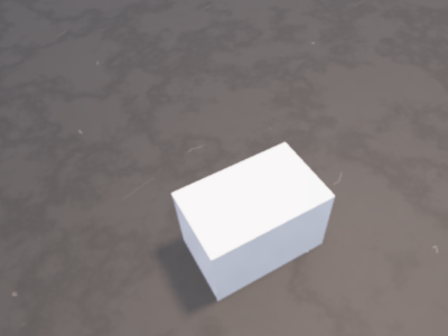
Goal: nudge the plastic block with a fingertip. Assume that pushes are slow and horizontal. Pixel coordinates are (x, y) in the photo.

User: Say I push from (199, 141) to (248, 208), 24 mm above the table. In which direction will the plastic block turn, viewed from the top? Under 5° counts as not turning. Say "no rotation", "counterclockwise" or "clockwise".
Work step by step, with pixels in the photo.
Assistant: In the photo, it goes mostly down.
The center of mass is at (252, 220). Projected to the push's height, it's at (252, 213).
The push's line passes through the center of mass.
Pushing down, through the center of mass, slides it with almost no turn.
Answer: no rotation
